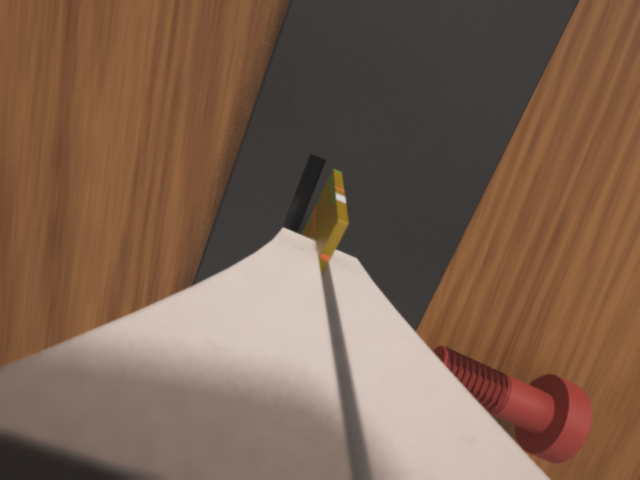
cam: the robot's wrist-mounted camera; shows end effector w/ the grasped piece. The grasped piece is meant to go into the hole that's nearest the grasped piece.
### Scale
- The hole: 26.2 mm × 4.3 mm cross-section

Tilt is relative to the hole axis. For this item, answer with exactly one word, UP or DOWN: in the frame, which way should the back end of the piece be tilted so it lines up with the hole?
UP
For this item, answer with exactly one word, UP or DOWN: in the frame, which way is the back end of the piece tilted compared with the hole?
DOWN
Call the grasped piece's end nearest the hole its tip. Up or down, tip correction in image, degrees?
Down 6°
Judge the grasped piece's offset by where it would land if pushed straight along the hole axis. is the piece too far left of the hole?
no
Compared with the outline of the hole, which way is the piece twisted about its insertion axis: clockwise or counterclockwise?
It's twisted clockwise.
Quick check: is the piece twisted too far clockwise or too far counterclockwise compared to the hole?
clockwise
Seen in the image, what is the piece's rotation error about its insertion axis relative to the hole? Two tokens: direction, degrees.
clockwise 3
